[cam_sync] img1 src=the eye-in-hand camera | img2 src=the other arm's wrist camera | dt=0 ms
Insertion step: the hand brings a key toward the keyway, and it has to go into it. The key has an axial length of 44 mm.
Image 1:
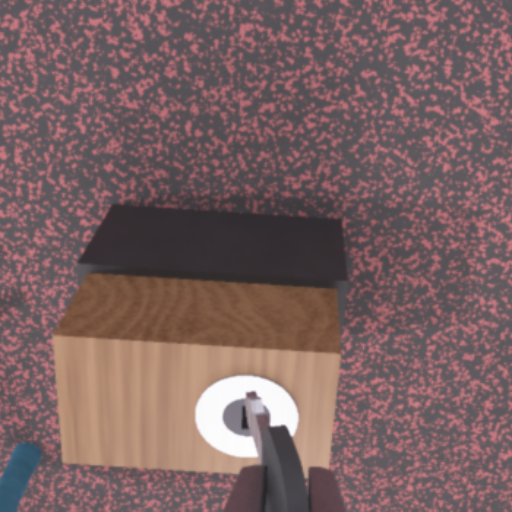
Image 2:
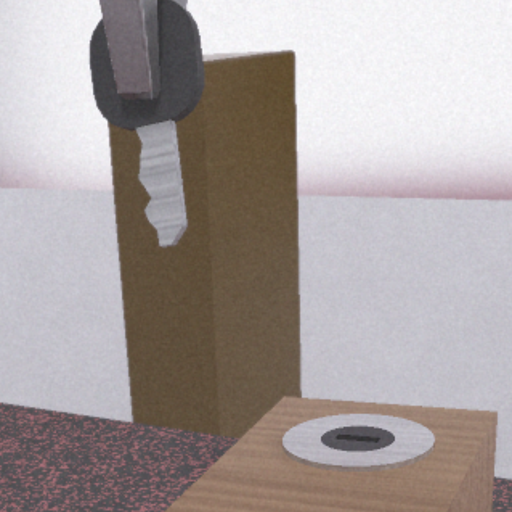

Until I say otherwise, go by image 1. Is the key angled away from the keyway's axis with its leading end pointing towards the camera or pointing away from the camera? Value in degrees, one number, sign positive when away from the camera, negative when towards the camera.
11

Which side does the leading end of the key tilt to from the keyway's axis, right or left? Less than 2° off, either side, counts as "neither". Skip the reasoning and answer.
Left

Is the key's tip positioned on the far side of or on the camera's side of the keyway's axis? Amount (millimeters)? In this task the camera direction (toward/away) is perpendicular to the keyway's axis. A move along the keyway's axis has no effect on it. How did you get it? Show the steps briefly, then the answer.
Image 1: leading end at (250, 396), keyway at (246, 417)
Image 2: leading end at (167, 245), keyway at (357, 438)
Let g be the gap along the axis, d the offset away from image 1's camera, and s the offset to the right in image 1
s ≈ 0.4 mm
In image 1 it looks -4.4 mm out along the axis: 0.68 g + 0.74 d = -4.4
In image 2 it looks 37.0 mm out along the axis: 0.94 g - 0.11 d + 0.33 s = 37.0
Solving: g = 34.8 mm, d = -37.9 mm
Answer: Camera's side, 37.9 mm
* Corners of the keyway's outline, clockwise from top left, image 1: (242, 405), (252, 406), (250, 429), (241, 428)
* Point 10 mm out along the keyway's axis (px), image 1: (243, 444)
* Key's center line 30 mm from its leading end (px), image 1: (279, 489)
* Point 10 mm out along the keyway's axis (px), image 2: (357, 387)
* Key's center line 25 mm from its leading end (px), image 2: (151, 110)
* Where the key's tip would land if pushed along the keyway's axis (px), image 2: (179, 419)
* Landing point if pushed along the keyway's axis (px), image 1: (261, 303)

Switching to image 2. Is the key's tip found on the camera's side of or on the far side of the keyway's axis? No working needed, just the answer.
Far side
